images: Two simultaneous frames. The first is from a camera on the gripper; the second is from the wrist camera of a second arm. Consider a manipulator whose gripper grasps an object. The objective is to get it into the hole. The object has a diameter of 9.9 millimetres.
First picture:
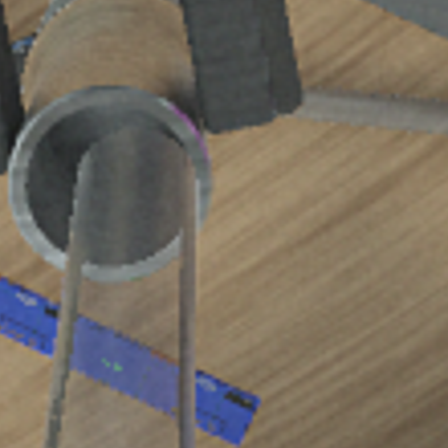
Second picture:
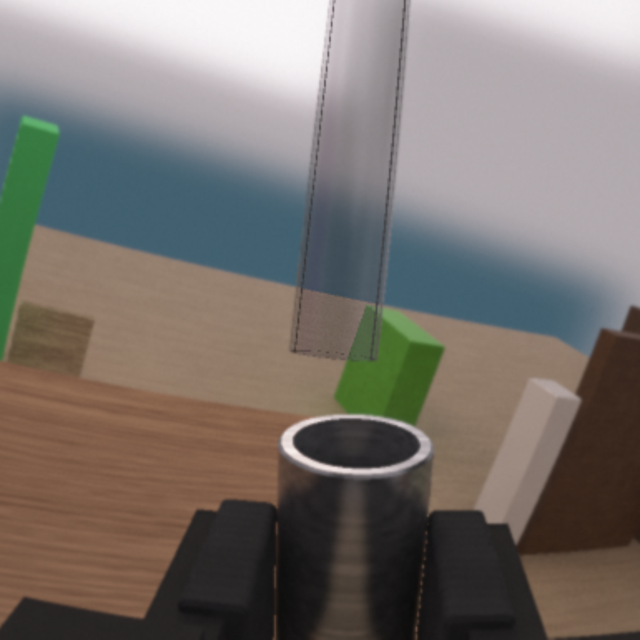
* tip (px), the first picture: (136, 181)
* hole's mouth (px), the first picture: (110, 185)
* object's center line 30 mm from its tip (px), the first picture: (123, 373)
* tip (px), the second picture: (333, 355)
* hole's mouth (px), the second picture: (356, 441)
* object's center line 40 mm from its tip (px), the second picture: (368, 14)
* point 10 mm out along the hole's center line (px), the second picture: (360, 362)
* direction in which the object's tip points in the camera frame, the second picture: [-0.11, 0.97, -0.20]
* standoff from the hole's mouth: 11.6 mm
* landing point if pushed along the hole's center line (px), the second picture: (329, 449)
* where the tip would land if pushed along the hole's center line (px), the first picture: (138, 152)

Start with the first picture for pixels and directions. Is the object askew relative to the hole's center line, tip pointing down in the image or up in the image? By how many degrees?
up, 14°

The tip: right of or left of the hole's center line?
right

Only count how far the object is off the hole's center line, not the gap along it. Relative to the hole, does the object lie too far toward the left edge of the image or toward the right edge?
It lies too far toward the right edge.

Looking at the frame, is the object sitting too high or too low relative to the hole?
Too high

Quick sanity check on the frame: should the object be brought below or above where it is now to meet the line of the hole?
Below

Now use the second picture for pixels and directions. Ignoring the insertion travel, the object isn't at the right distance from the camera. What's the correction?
Move it farther from the camera.

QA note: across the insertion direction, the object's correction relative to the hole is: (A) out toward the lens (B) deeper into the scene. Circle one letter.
B
